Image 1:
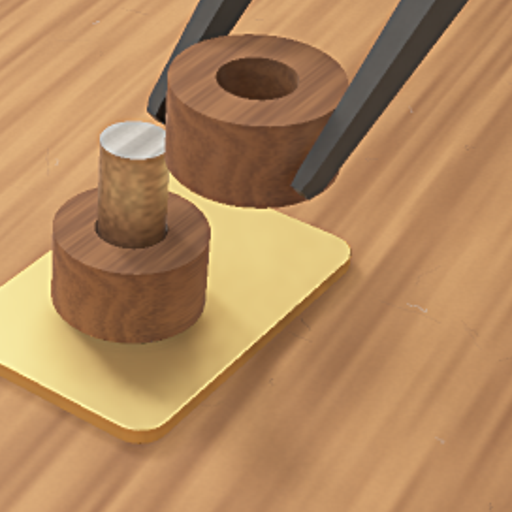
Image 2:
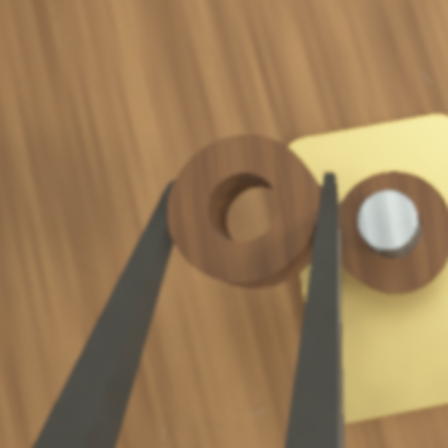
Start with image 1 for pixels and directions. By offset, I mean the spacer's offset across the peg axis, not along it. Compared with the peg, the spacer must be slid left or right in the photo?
Left
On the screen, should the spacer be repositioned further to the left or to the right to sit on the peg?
It should be repositioned further to the left.
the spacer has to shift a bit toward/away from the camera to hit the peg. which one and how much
away, 14.9 mm
